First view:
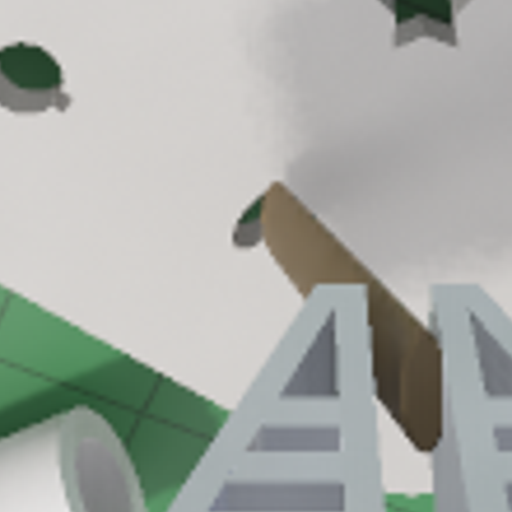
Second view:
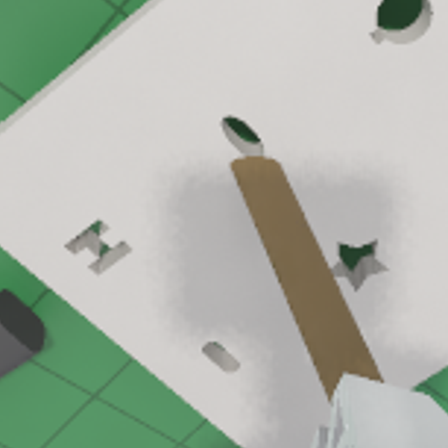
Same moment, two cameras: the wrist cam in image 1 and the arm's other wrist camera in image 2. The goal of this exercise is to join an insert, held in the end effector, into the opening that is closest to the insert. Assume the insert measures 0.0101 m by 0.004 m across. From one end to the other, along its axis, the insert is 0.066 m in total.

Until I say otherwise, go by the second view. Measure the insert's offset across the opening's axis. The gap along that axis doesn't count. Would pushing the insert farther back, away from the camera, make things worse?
Yes

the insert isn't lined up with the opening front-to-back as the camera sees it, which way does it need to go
forward, toward the camera

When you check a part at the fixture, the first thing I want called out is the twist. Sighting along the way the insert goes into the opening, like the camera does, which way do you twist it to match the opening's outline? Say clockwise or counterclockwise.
clockwise

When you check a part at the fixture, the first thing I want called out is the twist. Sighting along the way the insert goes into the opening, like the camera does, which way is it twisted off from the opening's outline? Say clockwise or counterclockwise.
counterclockwise

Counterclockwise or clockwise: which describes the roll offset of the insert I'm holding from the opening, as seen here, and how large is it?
Counterclockwise, 34.4°.

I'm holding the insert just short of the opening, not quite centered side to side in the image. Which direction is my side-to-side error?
Rightward.

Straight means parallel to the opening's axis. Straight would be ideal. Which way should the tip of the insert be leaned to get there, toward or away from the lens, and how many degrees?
Away from the lens, 18.0°

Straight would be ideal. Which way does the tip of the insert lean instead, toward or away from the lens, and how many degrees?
Toward the lens, 18.0°

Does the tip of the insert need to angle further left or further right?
Further right

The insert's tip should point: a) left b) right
b

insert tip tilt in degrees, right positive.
-12.2
